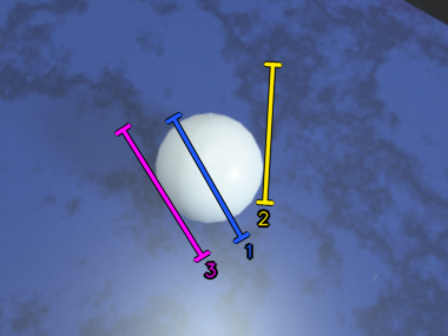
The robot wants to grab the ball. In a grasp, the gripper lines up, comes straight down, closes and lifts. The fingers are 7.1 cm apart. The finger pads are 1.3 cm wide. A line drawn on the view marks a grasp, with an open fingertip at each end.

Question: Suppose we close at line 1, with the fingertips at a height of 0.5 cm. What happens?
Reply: It's held firmly, and lifts cleanly.
